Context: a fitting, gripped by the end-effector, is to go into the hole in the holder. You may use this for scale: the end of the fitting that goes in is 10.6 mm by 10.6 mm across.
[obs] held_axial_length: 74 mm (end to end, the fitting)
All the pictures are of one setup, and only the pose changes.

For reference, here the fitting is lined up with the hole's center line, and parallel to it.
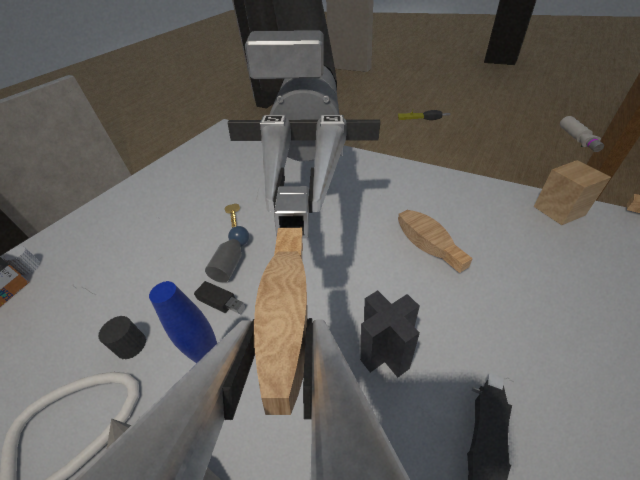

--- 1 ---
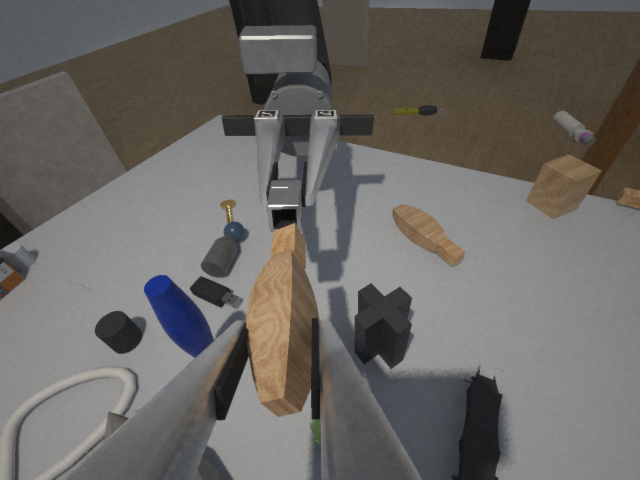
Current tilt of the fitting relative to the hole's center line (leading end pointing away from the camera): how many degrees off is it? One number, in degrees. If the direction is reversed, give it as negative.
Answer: -1
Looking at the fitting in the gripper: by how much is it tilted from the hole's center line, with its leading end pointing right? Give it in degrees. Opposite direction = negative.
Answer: -1
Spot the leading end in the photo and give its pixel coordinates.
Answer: (289, 235)
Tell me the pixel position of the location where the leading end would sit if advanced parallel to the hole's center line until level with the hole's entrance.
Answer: (290, 219)
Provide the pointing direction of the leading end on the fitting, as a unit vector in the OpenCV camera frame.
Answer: [-0.02, -0.64, 0.77]
